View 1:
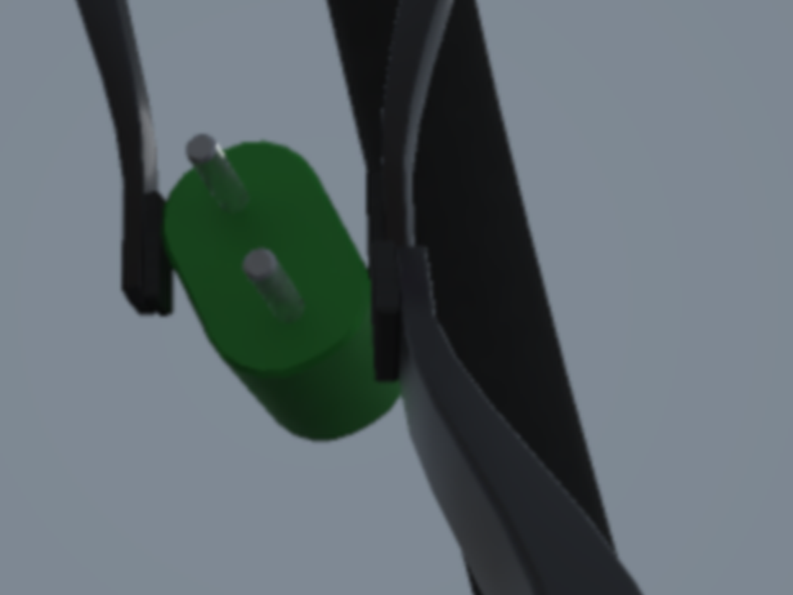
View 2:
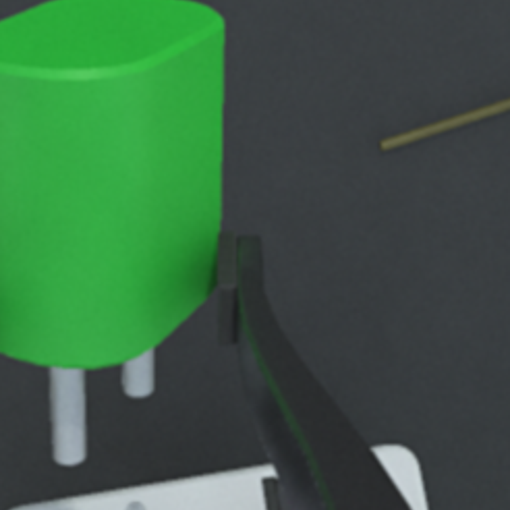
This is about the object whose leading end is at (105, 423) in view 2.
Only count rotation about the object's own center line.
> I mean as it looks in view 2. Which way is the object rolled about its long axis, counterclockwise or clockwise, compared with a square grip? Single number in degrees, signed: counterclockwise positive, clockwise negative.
-25
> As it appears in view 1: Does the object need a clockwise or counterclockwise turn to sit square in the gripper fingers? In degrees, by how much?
25° clockwise
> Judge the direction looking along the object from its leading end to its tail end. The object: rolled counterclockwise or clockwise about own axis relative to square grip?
Counterclockwise
